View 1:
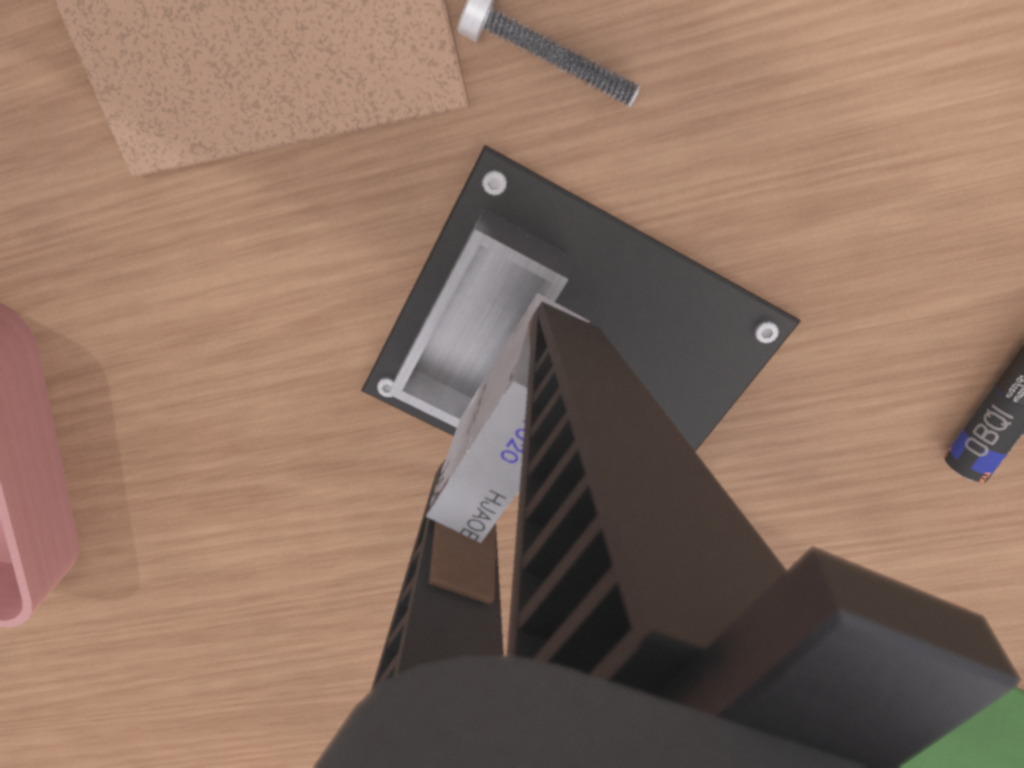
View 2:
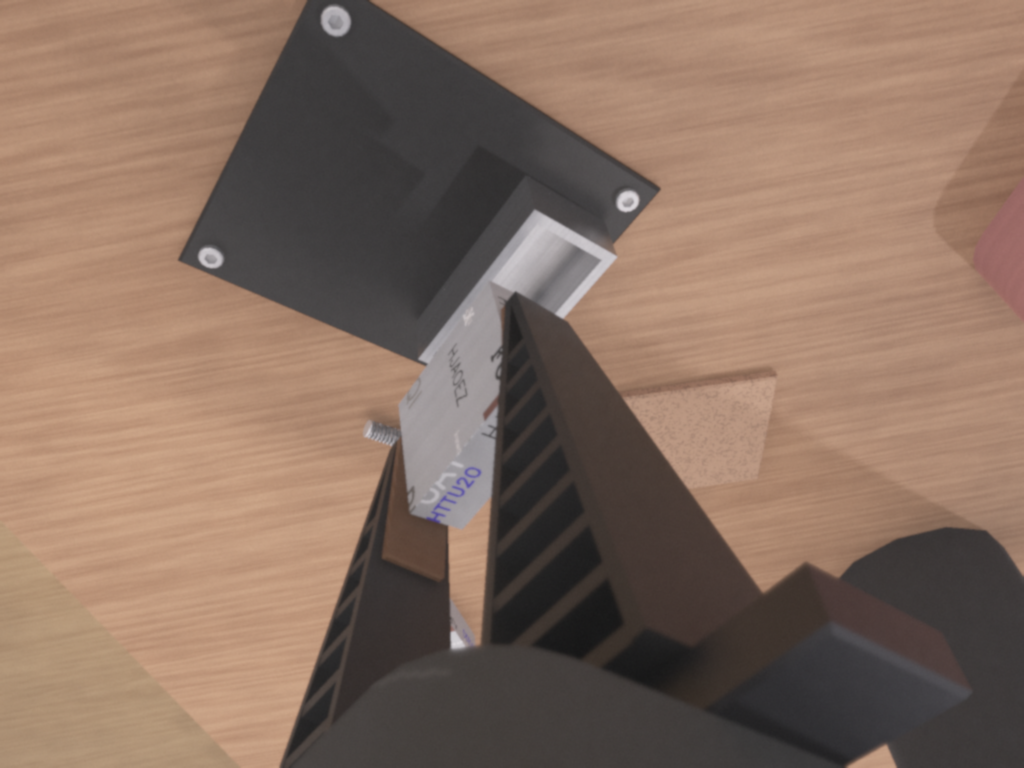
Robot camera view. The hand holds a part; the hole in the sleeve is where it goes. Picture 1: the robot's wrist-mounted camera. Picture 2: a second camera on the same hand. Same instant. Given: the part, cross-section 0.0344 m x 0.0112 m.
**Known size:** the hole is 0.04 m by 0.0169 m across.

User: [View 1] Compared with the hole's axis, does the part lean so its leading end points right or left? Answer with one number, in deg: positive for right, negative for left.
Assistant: 2
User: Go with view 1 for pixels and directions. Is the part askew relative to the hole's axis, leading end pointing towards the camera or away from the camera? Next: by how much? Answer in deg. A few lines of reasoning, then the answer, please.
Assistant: If it were straight, the part would be seen about 29° from end-on
It's seen about 33° from end-on
Its tail end leans 33 - 29 = 4° away from the camera, so its leading end points towards the camera
So: 4° towards
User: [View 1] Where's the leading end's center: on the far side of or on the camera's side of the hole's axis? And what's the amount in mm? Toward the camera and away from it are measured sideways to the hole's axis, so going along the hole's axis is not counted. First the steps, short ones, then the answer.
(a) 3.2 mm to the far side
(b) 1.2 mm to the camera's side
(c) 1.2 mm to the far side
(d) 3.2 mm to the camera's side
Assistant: View 1: leading end at x=521, y=372, hole at x=473, y=339
View 2: leading end at x=465, y=355, hole at x=514, y=309
Let g be the gap along the axis, d the offset away from view 1's camera, and s the offset to the right in view 1
s ≈ 11.2 mm
In view 1 it looks 3.4 mm out along the axis: 0.47 g + 0.88 d - 0.06 s = 3.4
In view 2 it looks 7.2 mm out along the axis: 0.62 g - 0.69 d - 0.37 s = 7.2
Solving: g = 14.7 mm, d = -3.2 mm
So: d
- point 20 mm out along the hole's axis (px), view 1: x=459, y=385
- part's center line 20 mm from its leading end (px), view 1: x=505, y=431
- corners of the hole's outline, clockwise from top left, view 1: x=480, y=244, x=552, y=283, x=468, y=423, x=401, y=390
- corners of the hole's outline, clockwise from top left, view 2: x=537, y=223, x=601, y=260, x=494, y=383, x=432, y=356
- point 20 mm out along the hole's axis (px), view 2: x=525, y=371
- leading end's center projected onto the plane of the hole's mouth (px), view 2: x=460, y=310
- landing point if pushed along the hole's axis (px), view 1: x=527, y=339
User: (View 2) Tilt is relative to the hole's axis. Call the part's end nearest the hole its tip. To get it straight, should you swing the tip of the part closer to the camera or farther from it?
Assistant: closer
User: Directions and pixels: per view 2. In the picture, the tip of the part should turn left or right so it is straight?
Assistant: right
